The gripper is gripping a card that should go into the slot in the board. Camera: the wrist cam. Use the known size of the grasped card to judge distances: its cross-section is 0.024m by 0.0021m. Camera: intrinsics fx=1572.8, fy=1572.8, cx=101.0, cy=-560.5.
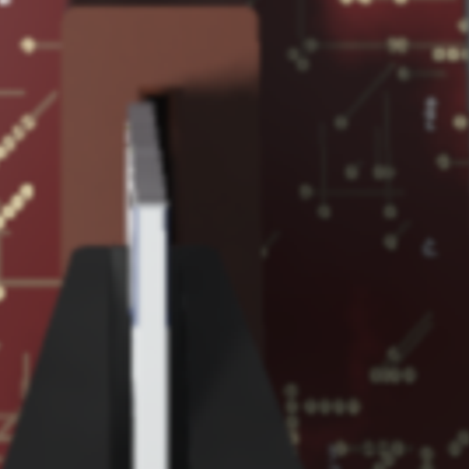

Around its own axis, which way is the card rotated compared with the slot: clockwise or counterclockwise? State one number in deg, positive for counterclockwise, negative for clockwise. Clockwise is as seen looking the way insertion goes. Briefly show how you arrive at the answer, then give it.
Across its leading end, its midline runs from (127, 252) to (152, 252)
Matched to the slot, that would run from (127, 252) to (152, 252)
So it's rolled about 0°
Answer: 0
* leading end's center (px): (139, 252)
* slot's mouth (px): (161, 242)
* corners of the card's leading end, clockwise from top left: (127, 102), (151, 102), (153, 407), (128, 407)
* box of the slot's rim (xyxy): [144, 93, 178, 397]
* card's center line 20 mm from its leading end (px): (146, 337)
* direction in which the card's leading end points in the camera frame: [0.00, 0.20, 0.98]
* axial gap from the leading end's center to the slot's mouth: 4.4 mm
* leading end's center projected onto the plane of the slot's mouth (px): (138, 237)
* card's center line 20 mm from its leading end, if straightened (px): (146, 337)
